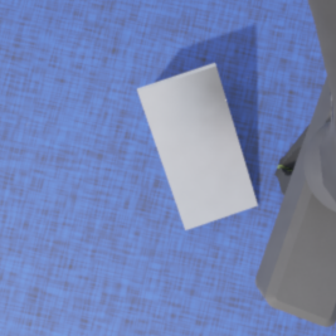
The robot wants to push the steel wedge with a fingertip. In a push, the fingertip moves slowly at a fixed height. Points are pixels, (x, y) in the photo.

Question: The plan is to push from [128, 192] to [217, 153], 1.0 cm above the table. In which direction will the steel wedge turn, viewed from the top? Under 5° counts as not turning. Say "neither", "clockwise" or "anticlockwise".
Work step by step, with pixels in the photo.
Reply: In the photo, it goes mostly right.
The center of mass is at [192, 130].
The push's line passes below the center of mass.
Pushing right, below the center of mass, turns it counterclockwise.
Answer: anticlockwise
